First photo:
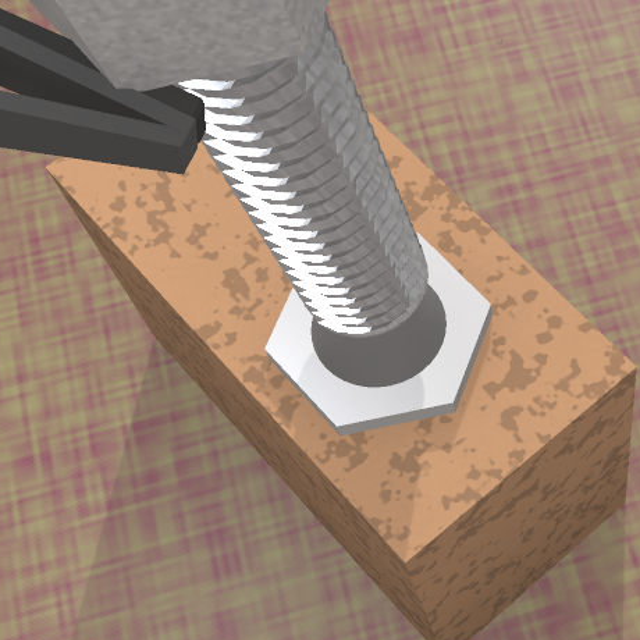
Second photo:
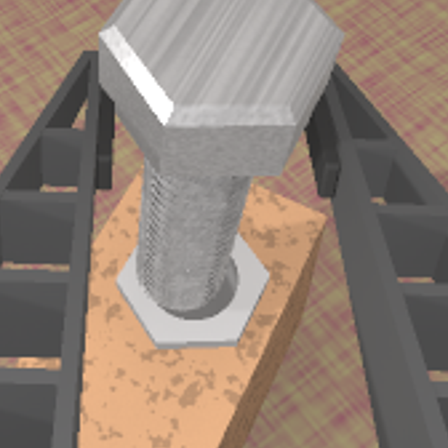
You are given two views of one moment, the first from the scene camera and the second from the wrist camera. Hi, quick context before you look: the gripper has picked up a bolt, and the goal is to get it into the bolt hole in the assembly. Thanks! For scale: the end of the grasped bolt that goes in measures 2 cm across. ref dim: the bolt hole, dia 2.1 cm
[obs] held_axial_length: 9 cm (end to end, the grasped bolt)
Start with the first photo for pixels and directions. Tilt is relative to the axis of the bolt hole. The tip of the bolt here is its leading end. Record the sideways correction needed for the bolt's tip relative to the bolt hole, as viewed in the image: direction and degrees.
Left, 5°
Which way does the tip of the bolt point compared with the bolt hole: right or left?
Right
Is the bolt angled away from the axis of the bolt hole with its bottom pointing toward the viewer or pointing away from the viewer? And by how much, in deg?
away, 1 deg
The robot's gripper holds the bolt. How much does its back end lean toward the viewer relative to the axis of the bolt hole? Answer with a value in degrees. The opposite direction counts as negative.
1
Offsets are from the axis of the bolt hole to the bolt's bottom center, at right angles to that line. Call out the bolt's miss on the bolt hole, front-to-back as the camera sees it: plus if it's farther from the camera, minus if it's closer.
+3.6 mm
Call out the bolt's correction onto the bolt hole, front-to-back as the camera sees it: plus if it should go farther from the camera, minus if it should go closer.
-3.6 mm
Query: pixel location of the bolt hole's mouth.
[378, 326]
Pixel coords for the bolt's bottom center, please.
[366, 281]
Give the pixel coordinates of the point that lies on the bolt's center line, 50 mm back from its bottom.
[266, 86]
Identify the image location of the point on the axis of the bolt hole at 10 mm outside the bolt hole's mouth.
[369, 295]
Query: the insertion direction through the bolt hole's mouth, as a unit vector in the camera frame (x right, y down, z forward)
[-0.01, 0.41, 0.91]
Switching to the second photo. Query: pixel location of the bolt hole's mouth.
[192, 277]
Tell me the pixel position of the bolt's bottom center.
[180, 269]
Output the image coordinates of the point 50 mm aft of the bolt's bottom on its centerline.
[199, 160]
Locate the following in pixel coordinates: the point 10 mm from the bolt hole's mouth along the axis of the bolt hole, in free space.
[193, 257]
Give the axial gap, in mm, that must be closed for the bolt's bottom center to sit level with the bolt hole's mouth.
7.9 mm
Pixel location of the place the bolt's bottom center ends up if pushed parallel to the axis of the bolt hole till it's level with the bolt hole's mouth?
[180, 285]
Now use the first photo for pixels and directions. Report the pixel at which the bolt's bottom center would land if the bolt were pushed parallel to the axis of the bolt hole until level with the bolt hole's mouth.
[373, 306]
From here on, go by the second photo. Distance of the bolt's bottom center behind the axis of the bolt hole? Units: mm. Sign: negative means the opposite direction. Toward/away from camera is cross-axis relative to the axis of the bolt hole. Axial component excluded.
-2.2
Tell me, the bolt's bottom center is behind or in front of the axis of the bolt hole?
in front
